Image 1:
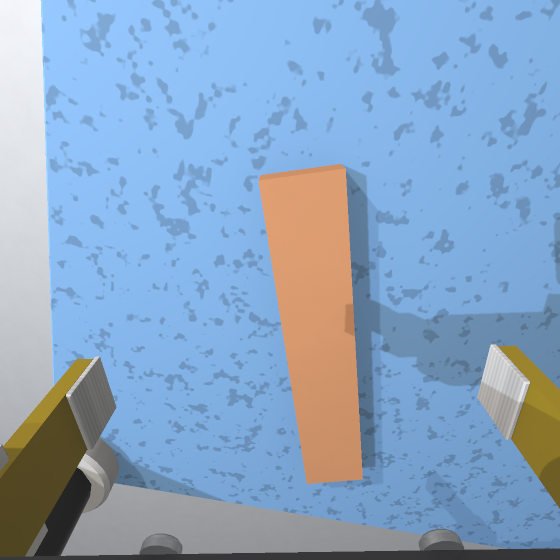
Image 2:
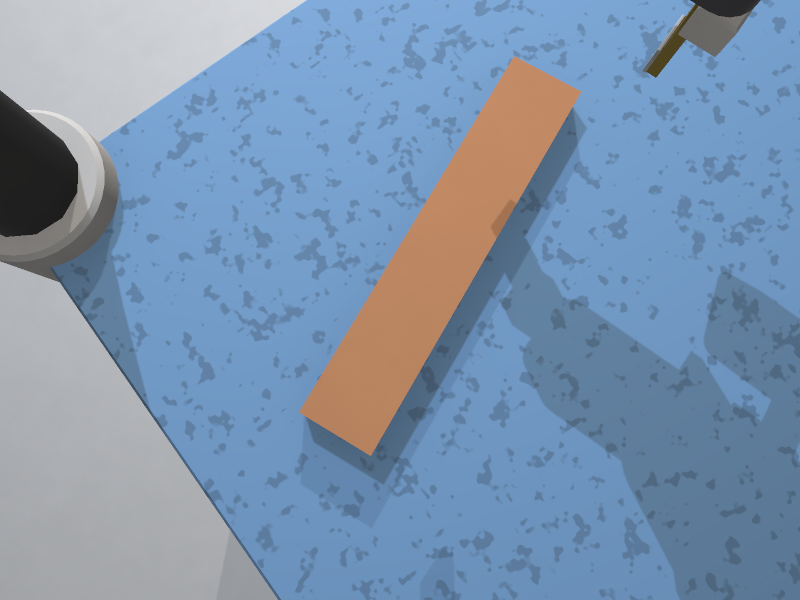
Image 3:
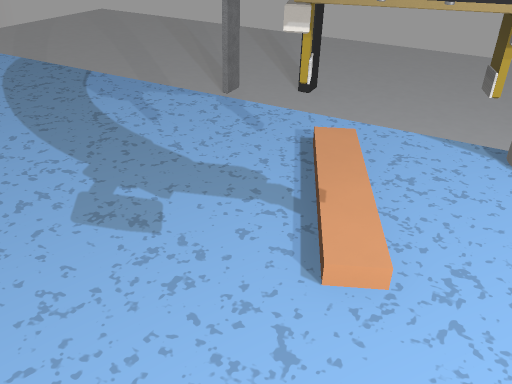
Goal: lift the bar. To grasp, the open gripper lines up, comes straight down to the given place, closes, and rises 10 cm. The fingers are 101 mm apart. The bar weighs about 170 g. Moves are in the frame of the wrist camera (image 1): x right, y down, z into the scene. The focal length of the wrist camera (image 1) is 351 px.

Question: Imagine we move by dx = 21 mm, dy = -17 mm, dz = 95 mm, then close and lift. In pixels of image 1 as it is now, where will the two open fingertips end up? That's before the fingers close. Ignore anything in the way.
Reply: [232, 299] and [420, 293]

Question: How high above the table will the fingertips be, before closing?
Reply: 32 mm

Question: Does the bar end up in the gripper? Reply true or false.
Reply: false

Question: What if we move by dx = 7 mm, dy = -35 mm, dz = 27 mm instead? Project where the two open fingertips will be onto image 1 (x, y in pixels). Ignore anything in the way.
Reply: [165, 259] and [457, 248]

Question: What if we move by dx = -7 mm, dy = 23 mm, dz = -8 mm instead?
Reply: [65, 482] and [473, 474]

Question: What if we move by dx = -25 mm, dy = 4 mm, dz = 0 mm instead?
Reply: [17, 397] and [388, 386]
